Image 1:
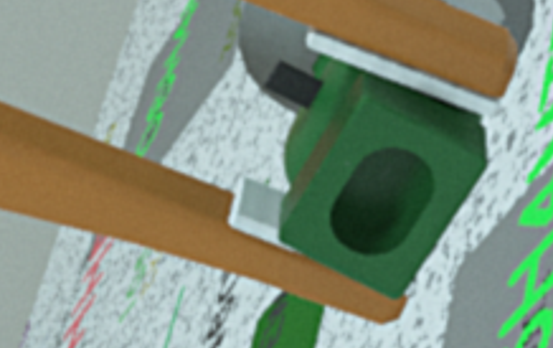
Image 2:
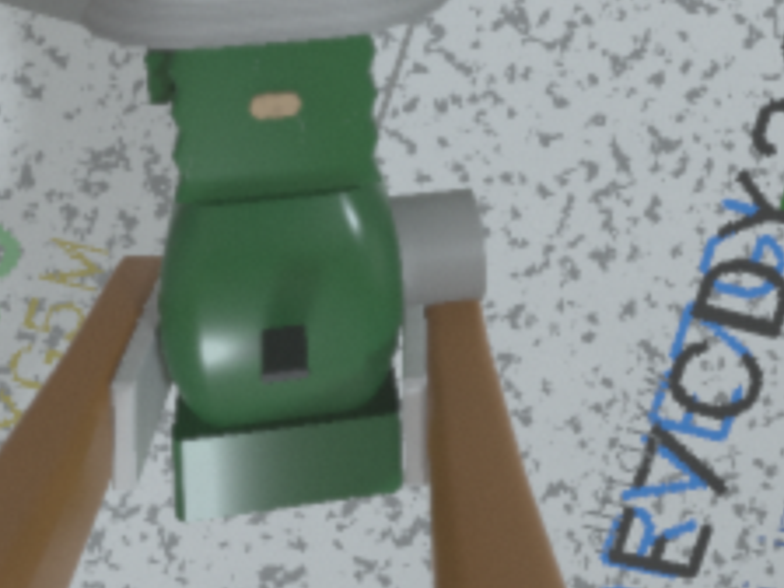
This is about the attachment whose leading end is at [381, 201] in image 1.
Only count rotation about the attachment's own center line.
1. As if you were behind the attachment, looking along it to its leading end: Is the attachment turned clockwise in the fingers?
no
